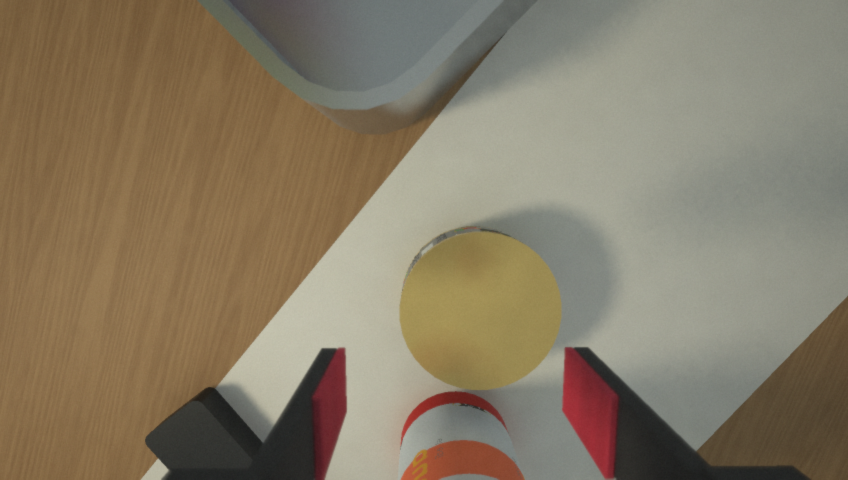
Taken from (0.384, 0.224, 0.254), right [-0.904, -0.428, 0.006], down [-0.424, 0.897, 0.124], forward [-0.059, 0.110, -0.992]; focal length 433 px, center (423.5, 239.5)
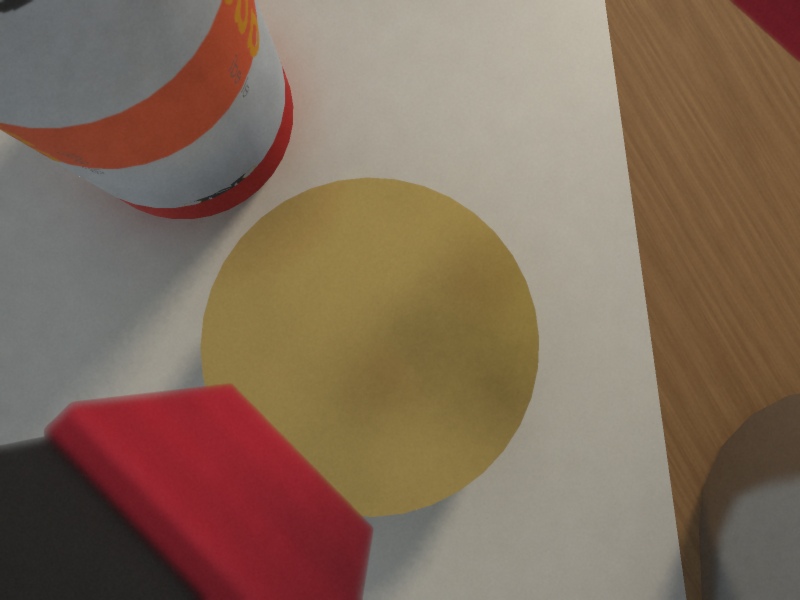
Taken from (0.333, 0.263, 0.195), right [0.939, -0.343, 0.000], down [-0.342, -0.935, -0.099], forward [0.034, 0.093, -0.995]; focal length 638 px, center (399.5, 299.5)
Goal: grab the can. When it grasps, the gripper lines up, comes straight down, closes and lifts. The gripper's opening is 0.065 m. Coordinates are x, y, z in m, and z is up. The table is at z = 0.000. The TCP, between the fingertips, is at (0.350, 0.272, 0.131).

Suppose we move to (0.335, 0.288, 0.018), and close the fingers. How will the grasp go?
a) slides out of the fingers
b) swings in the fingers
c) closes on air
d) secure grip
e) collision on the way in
e

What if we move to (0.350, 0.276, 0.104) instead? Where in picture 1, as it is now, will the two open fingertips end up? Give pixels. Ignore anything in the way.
(353, 358) and (533, 357)

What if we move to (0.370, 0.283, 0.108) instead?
(292, 355) and (476, 354)

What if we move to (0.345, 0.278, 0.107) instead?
(365, 371) and (547, 370)

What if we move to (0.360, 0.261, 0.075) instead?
(357, 290) and (511, 290)

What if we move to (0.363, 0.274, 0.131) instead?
(305, 369) and (522, 369)

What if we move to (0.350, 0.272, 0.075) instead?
(368, 321) and (520, 321)

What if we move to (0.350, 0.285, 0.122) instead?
(334, 403) and (535, 402)
